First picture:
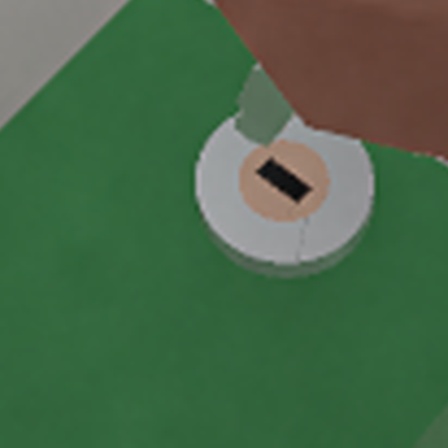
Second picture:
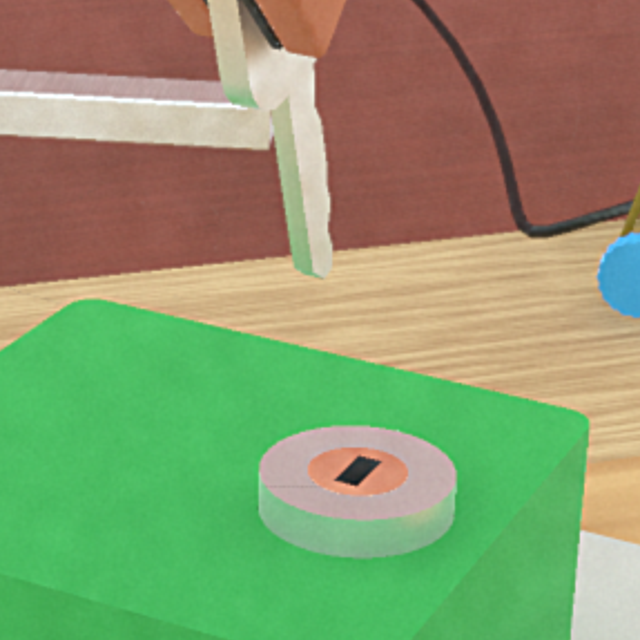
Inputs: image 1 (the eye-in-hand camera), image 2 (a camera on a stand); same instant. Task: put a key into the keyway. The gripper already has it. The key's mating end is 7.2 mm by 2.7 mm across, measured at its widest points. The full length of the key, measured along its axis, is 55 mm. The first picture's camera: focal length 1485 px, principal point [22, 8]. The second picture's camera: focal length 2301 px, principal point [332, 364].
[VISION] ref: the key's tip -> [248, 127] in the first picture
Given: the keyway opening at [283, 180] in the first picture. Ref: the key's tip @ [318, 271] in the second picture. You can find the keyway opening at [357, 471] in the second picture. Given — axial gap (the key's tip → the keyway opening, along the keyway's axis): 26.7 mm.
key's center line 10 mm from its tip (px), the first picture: [263, 106]
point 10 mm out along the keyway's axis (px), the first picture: [283, 150]
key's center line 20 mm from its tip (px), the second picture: [300, 142]
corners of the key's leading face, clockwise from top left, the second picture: [312, 264], [331, 268], [324, 279], [305, 275]
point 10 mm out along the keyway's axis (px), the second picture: [360, 402]
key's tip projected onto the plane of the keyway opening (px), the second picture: [312, 458]
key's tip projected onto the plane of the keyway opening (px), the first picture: [253, 211]
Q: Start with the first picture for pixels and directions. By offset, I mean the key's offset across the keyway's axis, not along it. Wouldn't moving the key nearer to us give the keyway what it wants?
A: No
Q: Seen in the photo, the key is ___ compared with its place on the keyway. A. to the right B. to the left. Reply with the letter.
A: B
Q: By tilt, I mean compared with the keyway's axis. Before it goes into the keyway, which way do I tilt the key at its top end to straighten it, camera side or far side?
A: Far side
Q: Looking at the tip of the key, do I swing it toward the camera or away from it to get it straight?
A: Toward
